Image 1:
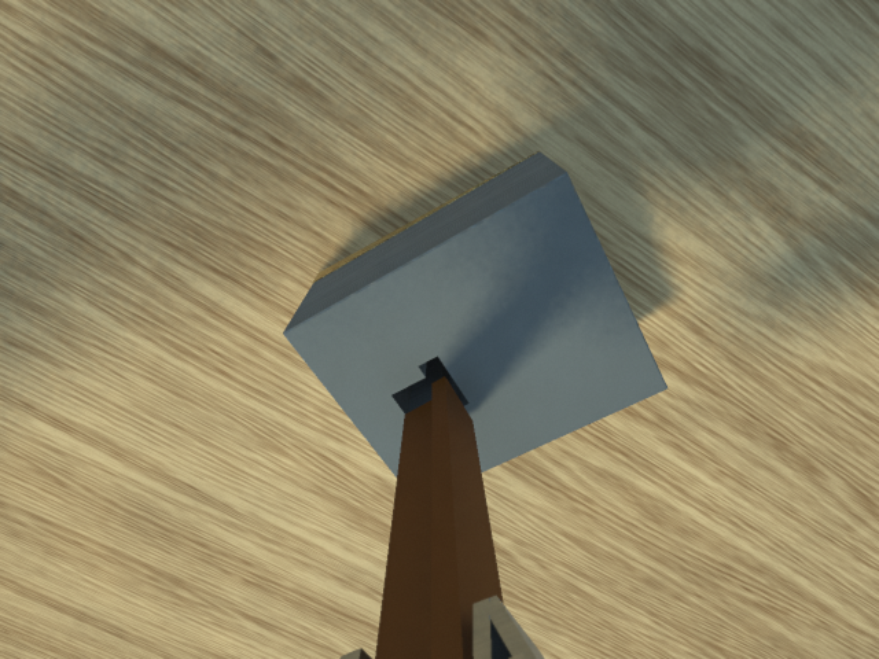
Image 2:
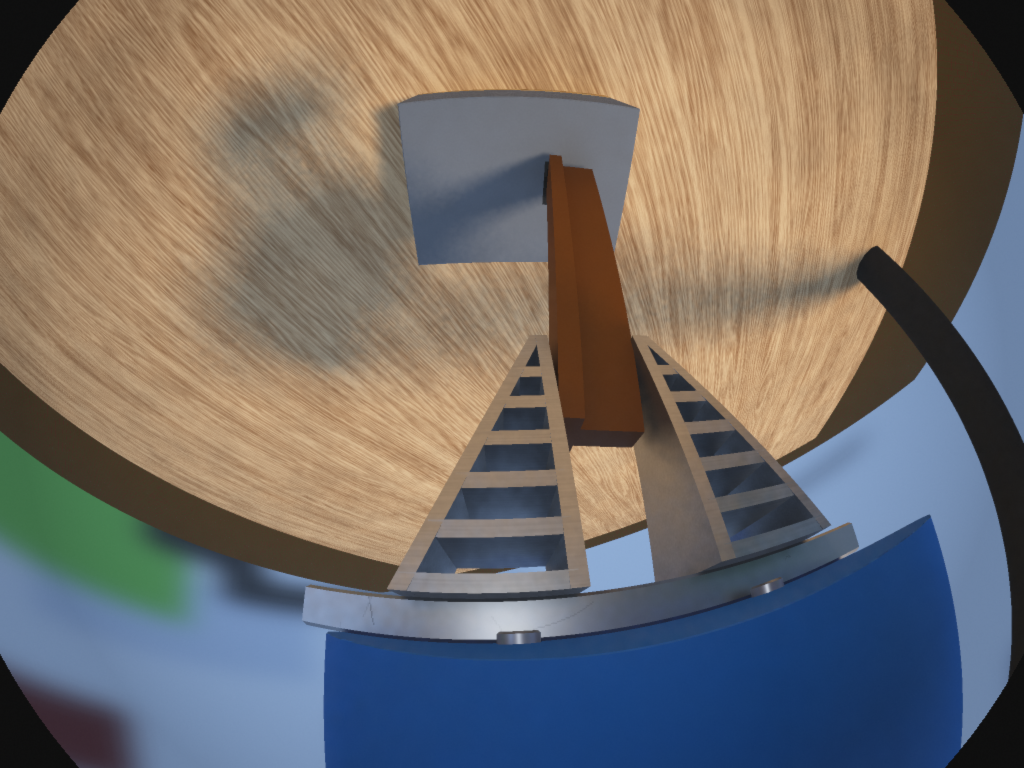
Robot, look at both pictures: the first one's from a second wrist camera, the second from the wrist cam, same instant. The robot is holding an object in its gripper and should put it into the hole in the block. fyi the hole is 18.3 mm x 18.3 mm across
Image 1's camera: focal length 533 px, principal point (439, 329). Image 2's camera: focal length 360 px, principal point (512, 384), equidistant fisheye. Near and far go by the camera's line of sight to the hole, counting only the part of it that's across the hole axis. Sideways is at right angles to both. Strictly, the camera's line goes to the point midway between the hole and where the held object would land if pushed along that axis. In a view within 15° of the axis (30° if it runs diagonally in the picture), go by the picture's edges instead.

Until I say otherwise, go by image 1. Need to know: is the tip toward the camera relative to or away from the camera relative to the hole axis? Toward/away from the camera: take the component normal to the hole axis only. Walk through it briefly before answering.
Image 1: tip at (435, 411), hole at (426, 393)
Image 2: tip at (569, 175), hole at (567, 184)
Let g be the gap along the axis, d the offset away from image 1's camera, and s the offset to the right in image 1
s ≈ 2.6 mm
In image 1 it looks 5.0 mm out along the axis: 0.53 g + 0.85 d - 0.01 s = 5.0
In image 2 it looks -2.7 mm out along the axis: 0.36 g - 0.42 d - 0.83 s = -2.7
Solving: g = 3.1 mm, d = 4.0 mm
Answer: Away
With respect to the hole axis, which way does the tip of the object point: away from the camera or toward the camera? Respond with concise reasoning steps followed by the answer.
If it were straight, the object would be seen about 34° from end-on
It's seen about 24° from end-on
Its tail end leans 34 - 24 = 10° toward the camera, so its tip points away from the camera
Answer: Away
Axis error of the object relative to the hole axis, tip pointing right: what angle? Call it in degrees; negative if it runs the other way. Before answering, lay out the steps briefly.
Tip at (435, 411)
50 mm back along its center line: (436, 516)
If it were straight, that would be at (433, 551)
The difference has a component of 1.7 px right
At about 4.97 px/mm, that's 1.7 / 4.97 = 0.3 mm
Its tail end leans asin(0.3 / 50) = 0° that way
Answer: 0
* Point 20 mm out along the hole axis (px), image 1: (424, 435)
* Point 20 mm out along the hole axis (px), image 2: (577, 203)
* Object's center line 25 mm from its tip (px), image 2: (574, 207)
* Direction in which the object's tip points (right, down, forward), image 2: [0.06, -0.85, 0.52]
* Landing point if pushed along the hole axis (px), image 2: (568, 173)
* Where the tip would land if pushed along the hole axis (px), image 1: (435, 405)
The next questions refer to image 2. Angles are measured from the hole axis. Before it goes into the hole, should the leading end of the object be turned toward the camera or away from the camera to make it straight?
away
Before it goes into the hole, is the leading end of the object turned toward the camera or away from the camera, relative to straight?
toward
